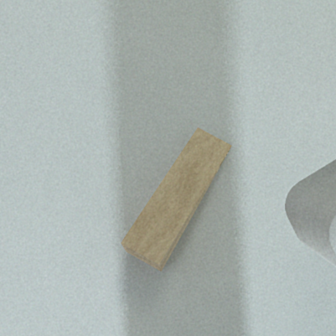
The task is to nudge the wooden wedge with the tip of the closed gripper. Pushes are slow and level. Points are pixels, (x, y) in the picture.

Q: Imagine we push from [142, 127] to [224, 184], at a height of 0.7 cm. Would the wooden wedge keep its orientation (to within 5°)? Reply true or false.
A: false
